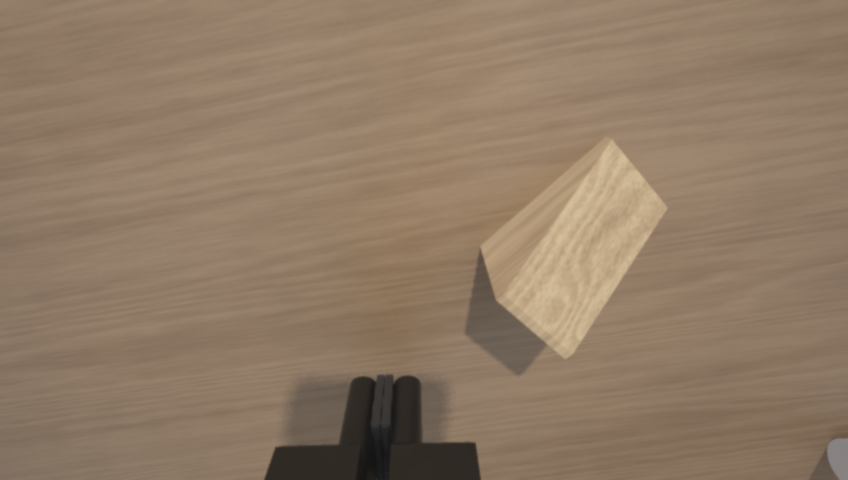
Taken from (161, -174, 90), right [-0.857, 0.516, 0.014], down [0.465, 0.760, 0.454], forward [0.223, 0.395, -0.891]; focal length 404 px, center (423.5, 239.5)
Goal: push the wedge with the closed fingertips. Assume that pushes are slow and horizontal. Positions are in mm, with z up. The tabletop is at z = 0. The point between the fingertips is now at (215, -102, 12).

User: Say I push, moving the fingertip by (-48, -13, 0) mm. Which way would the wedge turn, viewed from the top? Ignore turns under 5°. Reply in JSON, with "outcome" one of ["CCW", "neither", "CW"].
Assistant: {"outcome": "neither"}

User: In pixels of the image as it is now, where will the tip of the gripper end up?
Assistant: (530, 293)

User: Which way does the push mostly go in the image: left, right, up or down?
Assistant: right

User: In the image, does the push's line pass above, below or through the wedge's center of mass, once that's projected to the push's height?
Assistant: Through it

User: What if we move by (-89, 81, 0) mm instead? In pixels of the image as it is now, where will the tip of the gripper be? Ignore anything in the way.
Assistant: (782, 454)

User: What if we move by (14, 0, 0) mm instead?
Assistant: (344, 423)
